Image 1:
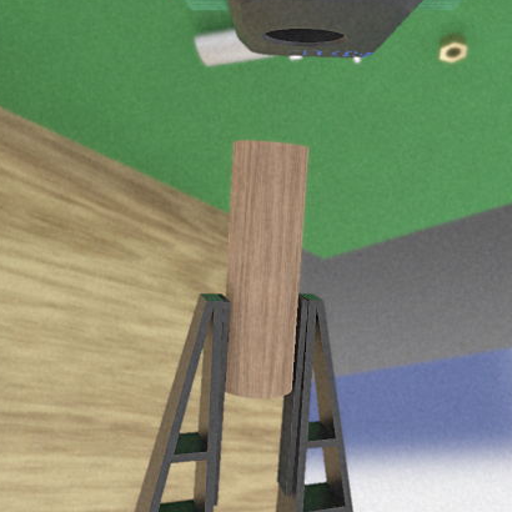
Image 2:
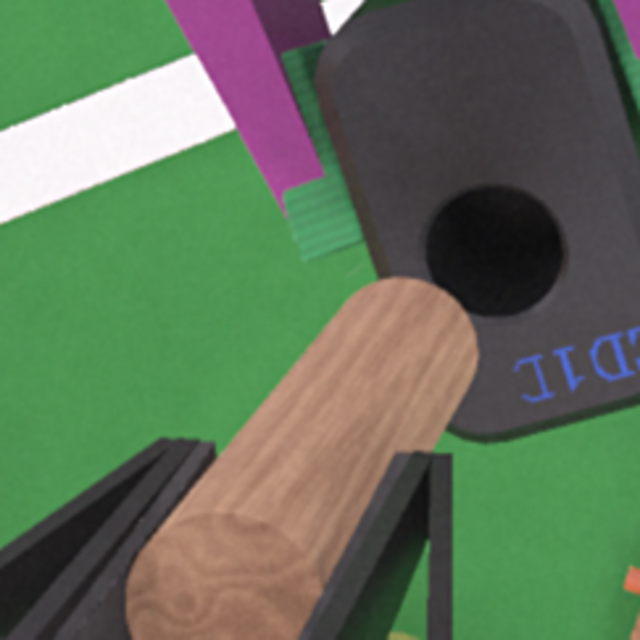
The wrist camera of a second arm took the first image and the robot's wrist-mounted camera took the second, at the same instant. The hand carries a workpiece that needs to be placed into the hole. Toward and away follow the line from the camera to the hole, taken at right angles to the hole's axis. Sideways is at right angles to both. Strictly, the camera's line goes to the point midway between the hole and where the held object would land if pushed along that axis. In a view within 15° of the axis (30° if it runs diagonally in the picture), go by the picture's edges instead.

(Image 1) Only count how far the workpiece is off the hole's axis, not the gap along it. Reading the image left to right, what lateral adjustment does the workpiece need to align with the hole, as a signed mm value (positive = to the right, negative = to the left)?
+6 mm
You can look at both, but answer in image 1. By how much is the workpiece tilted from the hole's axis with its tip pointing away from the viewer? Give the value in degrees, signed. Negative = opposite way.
3
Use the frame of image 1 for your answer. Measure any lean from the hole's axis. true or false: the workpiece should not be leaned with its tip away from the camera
true
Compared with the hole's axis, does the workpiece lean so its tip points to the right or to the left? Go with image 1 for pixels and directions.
right
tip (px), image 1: [271, 145]
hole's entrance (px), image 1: [304, 38]
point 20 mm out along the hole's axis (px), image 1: [303, 159]
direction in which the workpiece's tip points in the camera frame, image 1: [0.07, -0.99, -0.12]
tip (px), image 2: [403, 349]
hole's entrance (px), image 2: [493, 255]
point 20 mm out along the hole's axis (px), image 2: [460, 341]
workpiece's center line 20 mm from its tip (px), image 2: [334, 450]
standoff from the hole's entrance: 1.8 cm
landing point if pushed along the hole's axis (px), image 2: [437, 272]
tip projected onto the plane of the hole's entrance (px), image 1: [271, 37]
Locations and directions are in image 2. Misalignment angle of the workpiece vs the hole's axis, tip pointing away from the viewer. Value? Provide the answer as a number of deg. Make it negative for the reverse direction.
0
